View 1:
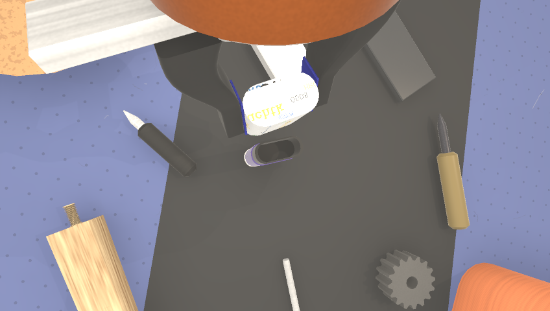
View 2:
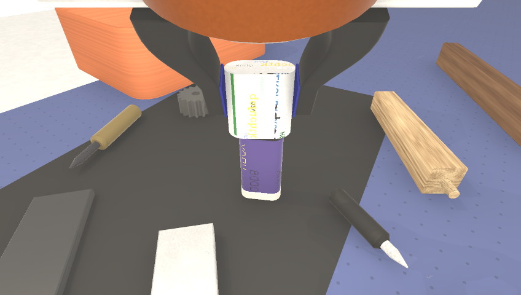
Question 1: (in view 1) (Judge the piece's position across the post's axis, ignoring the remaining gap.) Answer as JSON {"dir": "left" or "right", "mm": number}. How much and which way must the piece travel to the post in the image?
{"dir": "right", "mm": 5.1}
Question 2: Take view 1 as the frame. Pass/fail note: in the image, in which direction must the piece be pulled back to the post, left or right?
Right
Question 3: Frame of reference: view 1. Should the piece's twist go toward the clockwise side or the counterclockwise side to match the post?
clockwise
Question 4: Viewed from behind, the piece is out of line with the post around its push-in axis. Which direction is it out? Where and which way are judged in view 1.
Counterclockwise
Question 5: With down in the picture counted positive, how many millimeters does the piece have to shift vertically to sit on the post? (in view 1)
15.8 mm
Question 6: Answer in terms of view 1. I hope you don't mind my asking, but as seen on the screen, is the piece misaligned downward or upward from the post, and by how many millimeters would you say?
Upward, 15.8 mm
